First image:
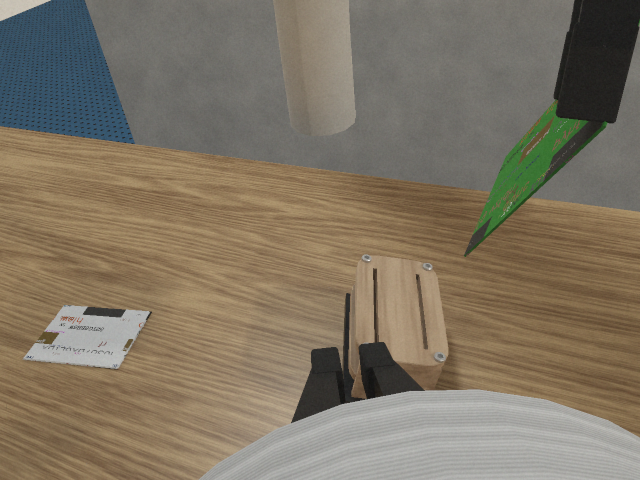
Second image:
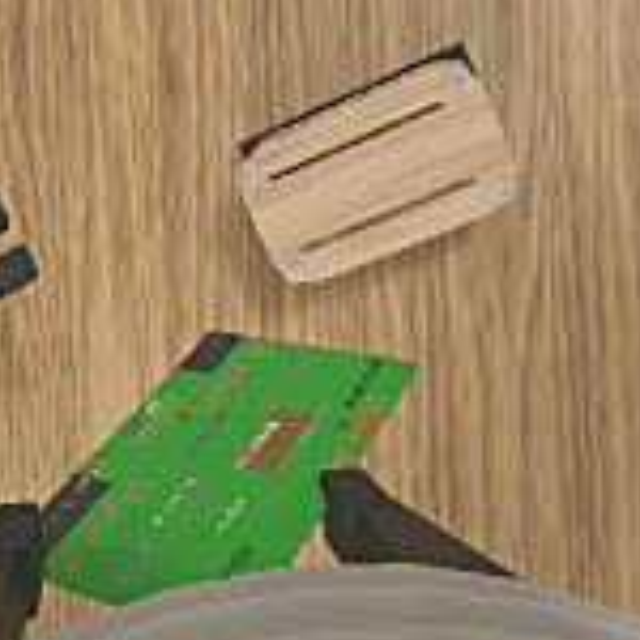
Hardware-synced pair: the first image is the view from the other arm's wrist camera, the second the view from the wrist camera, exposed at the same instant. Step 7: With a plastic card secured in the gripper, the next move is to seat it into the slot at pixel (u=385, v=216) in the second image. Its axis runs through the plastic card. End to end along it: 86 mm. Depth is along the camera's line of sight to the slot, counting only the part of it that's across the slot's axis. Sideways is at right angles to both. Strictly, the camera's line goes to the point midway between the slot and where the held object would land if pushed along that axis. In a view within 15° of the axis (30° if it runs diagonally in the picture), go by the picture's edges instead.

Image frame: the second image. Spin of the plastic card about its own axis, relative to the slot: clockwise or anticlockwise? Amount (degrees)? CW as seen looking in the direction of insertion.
Clockwise, 19 deg
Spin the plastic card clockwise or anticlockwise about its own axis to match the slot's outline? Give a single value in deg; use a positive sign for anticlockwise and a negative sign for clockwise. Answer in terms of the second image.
19
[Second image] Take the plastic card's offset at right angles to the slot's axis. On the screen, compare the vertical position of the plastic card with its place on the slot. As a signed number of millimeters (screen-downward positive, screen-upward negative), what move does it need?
-14 mm
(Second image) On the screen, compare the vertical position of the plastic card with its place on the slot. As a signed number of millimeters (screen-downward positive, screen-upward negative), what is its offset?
+14 mm
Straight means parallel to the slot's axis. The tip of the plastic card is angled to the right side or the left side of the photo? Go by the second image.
It is angled to the right side.
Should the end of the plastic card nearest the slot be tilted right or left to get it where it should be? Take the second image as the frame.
left
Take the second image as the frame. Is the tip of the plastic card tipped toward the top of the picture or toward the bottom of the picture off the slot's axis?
Up
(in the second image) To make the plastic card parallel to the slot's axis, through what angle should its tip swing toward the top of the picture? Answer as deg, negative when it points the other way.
-16
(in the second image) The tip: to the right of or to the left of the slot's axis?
Left
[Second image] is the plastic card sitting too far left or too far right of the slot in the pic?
too far left
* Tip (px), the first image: (486, 204)
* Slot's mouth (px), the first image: (421, 309)
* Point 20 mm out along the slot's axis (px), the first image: (430, 281)
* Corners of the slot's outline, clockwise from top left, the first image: (415, 274), (419, 274), (428, 349), (423, 348)
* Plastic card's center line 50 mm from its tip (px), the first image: (553, 133)
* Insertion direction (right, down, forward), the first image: [-0.13, 0.77, 0.62]
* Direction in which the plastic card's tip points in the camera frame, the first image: [-0.18, 0.41, 0.90]
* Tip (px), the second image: (309, 346)
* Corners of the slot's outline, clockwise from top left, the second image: (300, 247), (472, 176), (474, 183), (303, 253)
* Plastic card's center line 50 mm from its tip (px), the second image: (203, 477)
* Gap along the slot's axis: 84 mm
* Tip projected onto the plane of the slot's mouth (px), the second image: (327, 256)
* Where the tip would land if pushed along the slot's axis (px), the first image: (434, 340)
